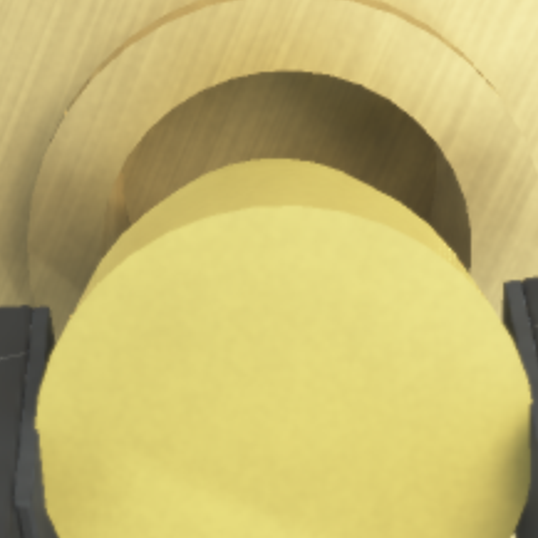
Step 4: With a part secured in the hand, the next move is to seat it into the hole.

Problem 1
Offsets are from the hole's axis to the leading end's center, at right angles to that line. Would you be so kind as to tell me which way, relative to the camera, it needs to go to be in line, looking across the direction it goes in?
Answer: Toward the camera
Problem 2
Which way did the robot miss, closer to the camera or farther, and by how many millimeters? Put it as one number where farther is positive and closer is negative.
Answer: +2.5 mm
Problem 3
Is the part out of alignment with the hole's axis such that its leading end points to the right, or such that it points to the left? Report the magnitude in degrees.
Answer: 0 degrees
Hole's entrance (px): [284, 253]
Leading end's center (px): [274, 313]
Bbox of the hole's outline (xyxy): [100, 70, 471, 426]
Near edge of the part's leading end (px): [263, 159]
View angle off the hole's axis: 16 degrees
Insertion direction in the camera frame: [0.06, -0.29, 0.96]
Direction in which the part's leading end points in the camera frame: [0.06, -0.29, 0.96]
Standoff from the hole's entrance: 9.9 mm
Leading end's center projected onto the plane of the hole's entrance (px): [272, 280]
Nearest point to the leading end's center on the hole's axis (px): [287, 285]
